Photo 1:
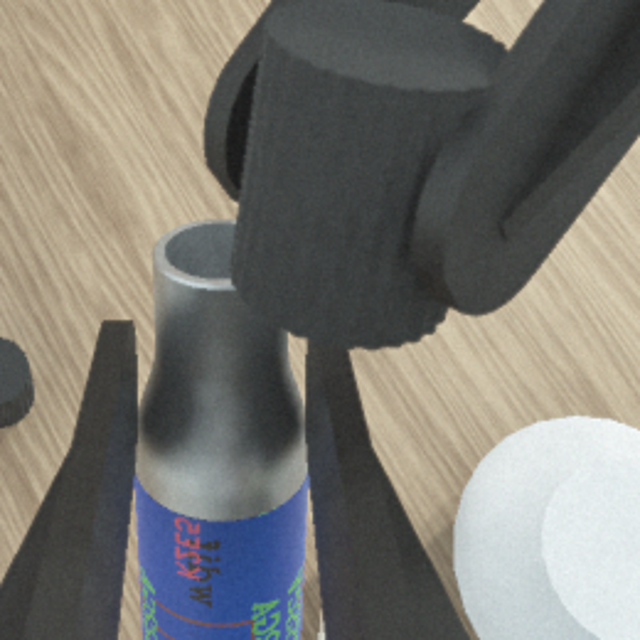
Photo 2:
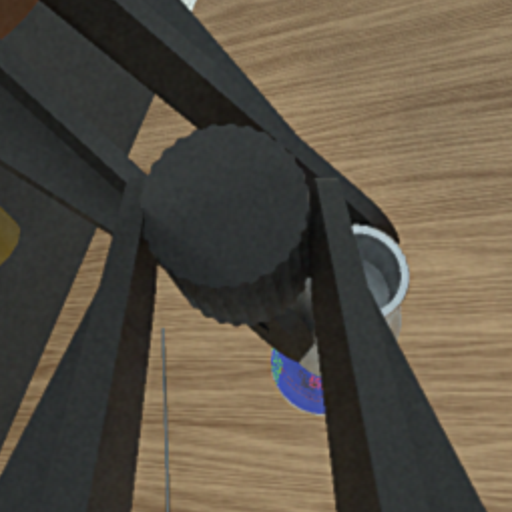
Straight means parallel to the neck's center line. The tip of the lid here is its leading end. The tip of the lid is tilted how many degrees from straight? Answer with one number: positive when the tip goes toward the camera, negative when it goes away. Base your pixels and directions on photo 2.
-5°
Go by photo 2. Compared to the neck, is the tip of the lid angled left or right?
Right.
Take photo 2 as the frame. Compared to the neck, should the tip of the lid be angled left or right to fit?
Left.
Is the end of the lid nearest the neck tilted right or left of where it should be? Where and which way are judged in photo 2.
right
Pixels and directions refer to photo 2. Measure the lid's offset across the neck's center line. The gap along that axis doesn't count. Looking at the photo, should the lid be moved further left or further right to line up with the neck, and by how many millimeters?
Further right, 20.6 mm
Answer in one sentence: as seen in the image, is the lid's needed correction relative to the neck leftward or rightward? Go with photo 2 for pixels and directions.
Its needed correction is rightward.
